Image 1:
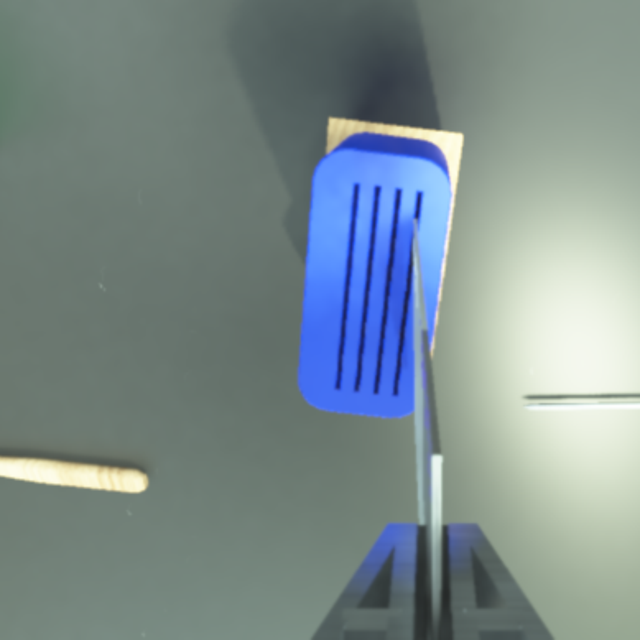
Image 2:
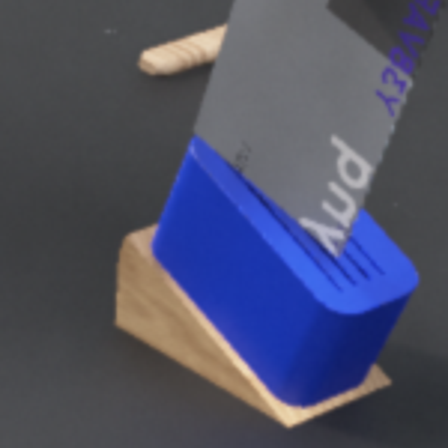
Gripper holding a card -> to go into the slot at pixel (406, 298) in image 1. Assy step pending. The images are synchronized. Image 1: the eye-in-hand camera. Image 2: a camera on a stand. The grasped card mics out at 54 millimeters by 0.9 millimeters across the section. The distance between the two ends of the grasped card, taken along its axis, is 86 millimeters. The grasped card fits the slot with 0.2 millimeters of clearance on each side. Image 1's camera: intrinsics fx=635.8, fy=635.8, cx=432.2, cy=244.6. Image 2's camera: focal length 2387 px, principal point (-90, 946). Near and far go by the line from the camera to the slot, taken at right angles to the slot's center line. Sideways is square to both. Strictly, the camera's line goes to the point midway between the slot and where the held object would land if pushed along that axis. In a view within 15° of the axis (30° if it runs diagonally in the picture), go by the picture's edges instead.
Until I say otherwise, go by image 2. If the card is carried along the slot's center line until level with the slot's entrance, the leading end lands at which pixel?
(259, 209)

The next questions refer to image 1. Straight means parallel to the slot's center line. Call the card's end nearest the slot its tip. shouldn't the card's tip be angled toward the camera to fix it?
no

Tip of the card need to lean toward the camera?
No

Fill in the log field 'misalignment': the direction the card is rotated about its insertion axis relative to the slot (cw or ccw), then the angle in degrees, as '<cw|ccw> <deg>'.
ccw 7

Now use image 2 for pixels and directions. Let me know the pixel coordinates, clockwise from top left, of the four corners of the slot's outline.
(216, 151), (220, 150), (341, 286), (337, 288)

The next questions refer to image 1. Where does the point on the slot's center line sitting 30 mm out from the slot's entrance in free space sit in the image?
(401, 352)

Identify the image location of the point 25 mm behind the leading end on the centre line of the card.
(419, 379)

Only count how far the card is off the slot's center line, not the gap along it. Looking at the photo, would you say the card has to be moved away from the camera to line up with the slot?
No

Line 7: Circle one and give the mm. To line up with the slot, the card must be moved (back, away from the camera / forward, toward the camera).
Forward, toward the camera, 4.7 mm

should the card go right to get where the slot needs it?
no

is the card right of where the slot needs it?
yes

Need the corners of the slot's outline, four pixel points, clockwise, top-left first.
(416, 195), (422, 196), (397, 392), (392, 391)

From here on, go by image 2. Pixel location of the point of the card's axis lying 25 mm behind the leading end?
(293, 118)

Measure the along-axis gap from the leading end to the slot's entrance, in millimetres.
5.3

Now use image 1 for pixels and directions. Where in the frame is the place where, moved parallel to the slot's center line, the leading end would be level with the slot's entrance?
(416, 316)

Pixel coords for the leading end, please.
(415, 325)

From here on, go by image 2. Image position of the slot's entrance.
(278, 218)

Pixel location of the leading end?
(266, 194)

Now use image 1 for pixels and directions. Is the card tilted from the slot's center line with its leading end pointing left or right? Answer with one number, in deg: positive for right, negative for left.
-3

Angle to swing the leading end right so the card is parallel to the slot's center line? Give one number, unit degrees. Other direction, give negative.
+3
